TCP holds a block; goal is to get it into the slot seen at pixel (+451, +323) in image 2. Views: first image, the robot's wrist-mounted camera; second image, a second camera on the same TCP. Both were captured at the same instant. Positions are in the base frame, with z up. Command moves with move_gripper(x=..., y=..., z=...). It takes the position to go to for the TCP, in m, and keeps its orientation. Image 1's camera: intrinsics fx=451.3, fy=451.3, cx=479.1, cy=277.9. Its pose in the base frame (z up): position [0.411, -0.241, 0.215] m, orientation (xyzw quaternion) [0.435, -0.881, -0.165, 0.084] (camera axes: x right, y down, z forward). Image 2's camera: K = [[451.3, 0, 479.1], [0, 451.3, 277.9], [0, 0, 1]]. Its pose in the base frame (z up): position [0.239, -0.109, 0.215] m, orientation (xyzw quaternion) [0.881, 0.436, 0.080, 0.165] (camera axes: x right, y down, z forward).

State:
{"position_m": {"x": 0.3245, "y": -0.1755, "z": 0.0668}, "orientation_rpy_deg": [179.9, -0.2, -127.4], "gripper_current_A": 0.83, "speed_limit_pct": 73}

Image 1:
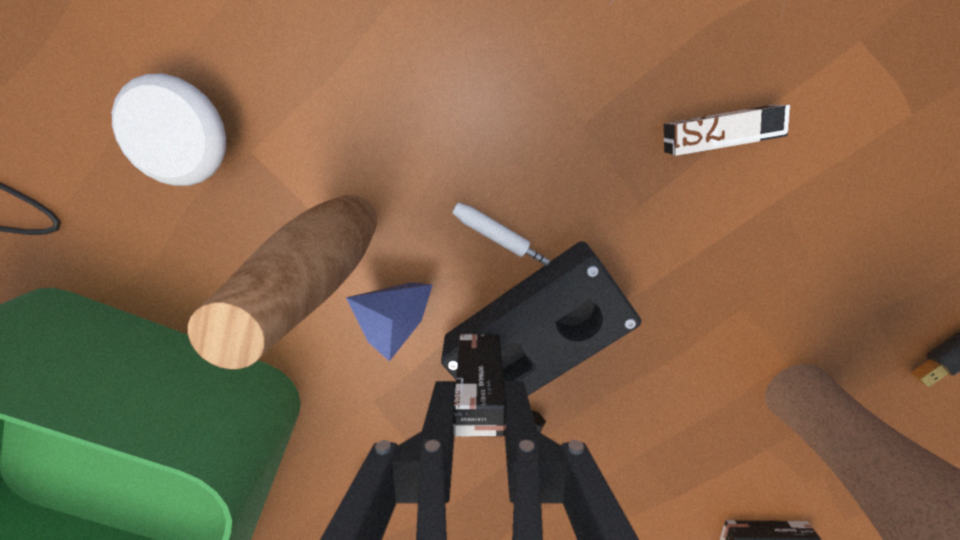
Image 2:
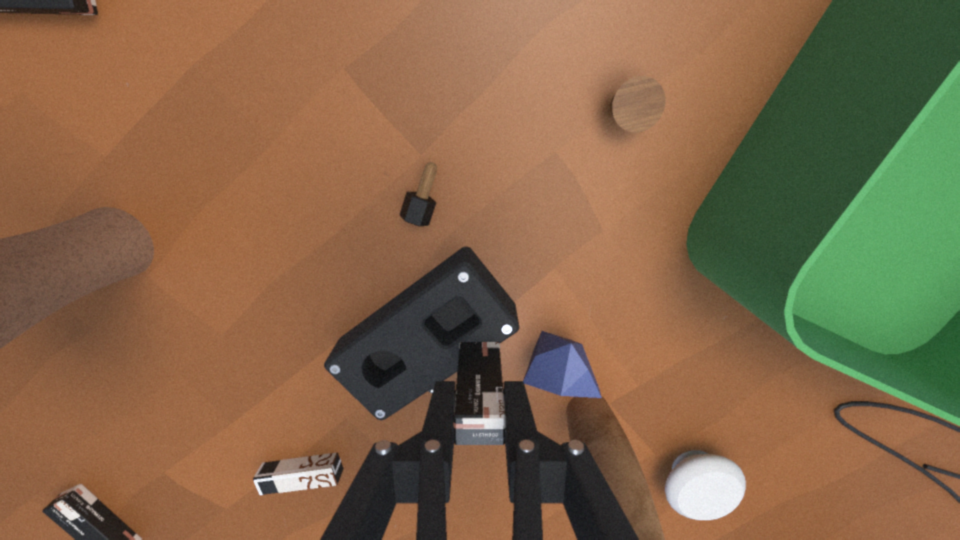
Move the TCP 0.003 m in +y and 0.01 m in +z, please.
move_gripper(x=0.3245, y=-0.1725, z=0.0768)
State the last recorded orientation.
[179.9, -0.2, -127.4]
